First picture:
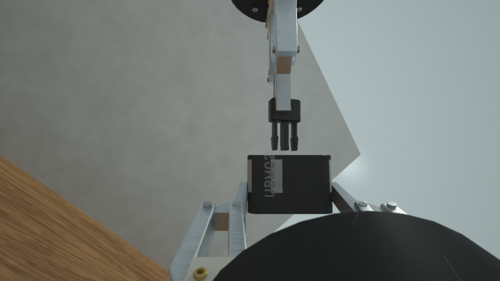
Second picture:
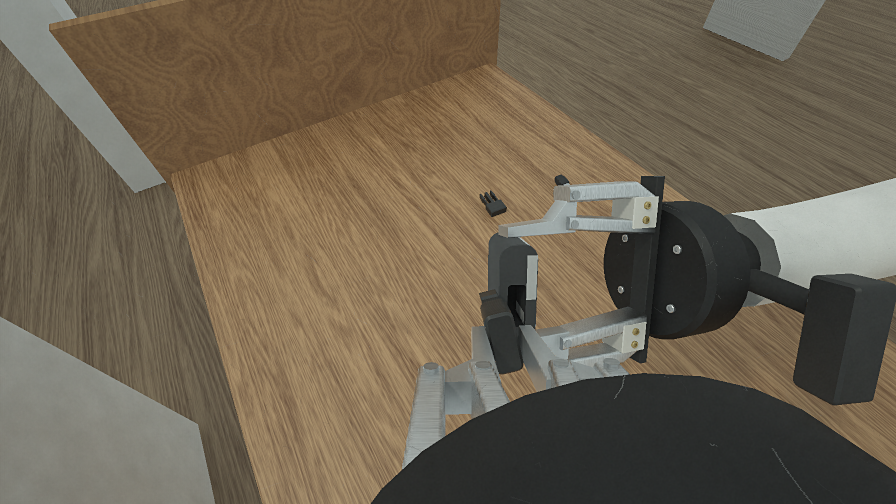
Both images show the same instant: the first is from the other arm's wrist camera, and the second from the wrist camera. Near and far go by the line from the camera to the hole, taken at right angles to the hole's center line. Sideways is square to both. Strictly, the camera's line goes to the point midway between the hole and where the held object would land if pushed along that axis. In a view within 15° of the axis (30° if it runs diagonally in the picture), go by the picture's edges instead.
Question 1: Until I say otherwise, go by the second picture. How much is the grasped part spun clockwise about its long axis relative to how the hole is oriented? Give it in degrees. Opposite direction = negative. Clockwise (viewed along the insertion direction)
-13
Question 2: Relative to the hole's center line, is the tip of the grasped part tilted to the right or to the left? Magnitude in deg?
0°
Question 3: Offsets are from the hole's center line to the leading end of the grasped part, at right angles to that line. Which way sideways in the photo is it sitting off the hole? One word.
left
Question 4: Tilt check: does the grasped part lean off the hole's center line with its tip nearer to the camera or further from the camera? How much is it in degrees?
further, 1°
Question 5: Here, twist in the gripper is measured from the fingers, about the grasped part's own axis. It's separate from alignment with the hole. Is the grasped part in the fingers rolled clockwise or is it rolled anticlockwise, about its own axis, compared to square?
anticlockwise
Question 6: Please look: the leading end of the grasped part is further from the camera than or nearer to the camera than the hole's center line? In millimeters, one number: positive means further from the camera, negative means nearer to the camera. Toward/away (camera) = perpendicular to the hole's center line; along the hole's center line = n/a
-6
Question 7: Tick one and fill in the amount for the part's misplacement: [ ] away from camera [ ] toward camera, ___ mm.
Toward camera, 6 mm
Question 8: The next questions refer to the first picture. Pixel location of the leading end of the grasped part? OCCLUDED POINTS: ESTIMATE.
(284, 150)
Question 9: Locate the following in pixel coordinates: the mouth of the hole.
(286, 155)
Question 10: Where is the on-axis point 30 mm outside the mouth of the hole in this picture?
(286, 112)
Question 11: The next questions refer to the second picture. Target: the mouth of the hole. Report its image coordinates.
(516, 306)
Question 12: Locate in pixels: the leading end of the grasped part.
(491, 309)
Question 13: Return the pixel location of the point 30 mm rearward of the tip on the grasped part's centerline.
(501, 335)
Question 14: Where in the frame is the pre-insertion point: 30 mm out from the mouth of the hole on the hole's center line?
(532, 332)
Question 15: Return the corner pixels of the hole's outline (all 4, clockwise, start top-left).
(507, 285), (526, 284), (525, 326), (507, 327)
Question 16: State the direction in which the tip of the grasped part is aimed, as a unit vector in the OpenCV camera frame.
[-0.03, -0.19, 0.98]
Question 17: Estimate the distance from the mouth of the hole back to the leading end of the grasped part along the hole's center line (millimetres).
4 mm
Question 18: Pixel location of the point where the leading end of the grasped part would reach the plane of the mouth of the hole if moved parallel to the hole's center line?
(490, 306)
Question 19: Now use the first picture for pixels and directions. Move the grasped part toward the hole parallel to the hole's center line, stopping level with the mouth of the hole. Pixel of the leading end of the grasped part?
(284, 155)
